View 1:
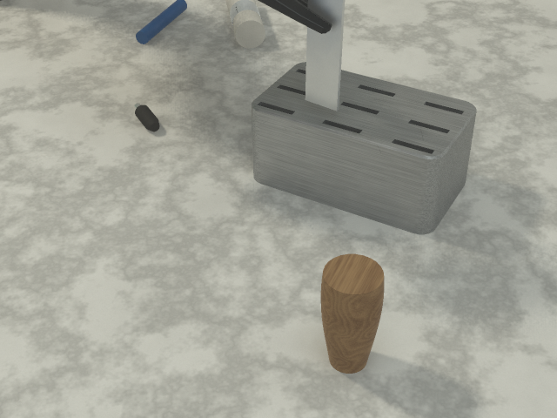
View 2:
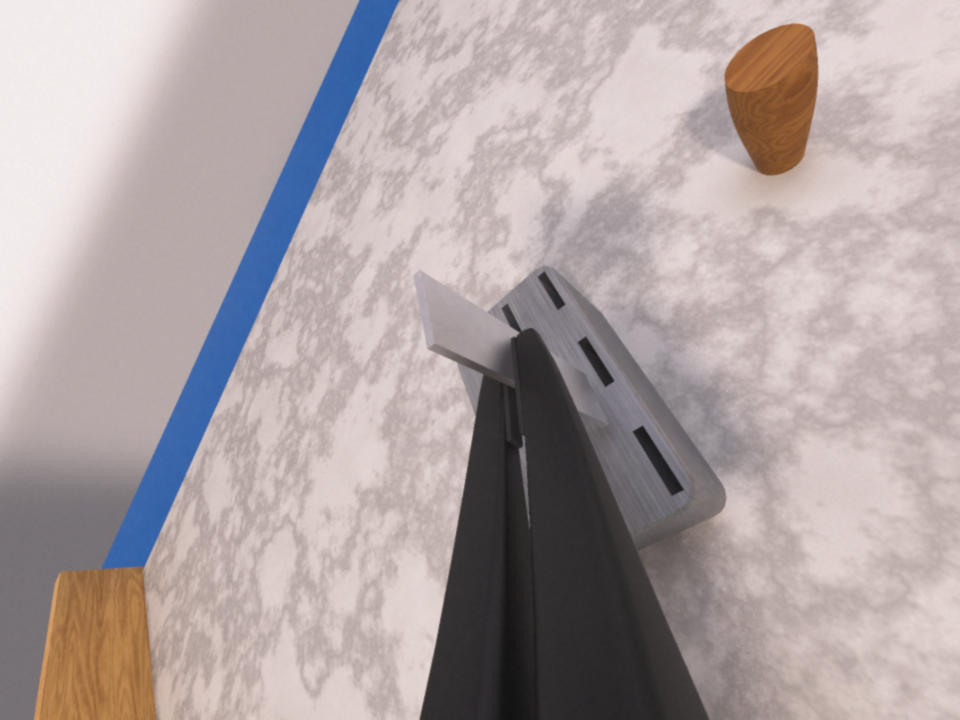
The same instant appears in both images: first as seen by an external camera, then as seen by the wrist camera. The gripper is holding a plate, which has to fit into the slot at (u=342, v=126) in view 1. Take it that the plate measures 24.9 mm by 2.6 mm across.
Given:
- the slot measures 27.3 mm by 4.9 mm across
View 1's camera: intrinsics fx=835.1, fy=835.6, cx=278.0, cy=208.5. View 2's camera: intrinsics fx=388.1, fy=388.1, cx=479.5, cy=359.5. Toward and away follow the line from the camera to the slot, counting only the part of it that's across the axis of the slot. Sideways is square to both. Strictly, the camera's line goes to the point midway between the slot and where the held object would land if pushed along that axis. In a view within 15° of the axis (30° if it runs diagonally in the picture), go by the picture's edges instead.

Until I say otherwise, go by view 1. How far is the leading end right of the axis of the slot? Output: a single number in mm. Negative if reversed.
-13.8
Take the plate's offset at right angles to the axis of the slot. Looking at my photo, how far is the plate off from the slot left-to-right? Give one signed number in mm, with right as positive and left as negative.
-13.8 mm
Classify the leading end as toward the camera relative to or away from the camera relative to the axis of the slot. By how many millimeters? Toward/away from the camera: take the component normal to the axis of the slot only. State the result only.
Away, 15.1 mm
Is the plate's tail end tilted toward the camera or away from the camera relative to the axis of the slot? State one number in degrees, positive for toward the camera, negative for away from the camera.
0.3
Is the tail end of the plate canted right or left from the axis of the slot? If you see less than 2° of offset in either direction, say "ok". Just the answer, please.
ok
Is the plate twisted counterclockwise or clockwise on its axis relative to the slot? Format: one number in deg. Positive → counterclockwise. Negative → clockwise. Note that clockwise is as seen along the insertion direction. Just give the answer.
-5.3
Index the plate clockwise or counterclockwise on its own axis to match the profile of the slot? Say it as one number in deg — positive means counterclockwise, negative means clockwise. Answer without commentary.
5.3
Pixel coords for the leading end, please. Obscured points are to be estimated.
(321, 105)
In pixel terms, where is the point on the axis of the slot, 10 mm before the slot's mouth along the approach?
(342, 113)
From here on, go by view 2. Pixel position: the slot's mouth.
(595, 360)
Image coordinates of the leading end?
(594, 400)
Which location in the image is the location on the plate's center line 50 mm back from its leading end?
(529, 364)
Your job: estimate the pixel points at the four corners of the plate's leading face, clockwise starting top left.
(580, 377), (585, 374), (608, 425), (603, 427)
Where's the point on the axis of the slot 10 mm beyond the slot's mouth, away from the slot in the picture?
(585, 353)
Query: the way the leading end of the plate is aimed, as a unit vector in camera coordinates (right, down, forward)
[0.64, 0.31, 0.70]
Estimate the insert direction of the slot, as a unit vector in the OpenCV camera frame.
[0.64, 0.30, 0.71]
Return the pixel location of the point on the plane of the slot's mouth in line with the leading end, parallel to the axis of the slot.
(601, 403)
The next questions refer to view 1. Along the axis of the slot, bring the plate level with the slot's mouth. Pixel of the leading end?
(321, 114)
